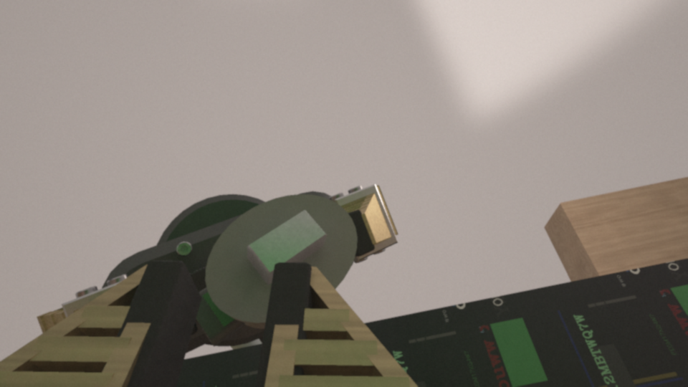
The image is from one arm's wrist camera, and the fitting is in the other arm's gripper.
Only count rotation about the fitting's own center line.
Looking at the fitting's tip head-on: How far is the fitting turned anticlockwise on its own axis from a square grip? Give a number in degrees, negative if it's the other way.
12
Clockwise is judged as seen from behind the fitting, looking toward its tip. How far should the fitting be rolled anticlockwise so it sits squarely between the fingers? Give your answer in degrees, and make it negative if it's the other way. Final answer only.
12
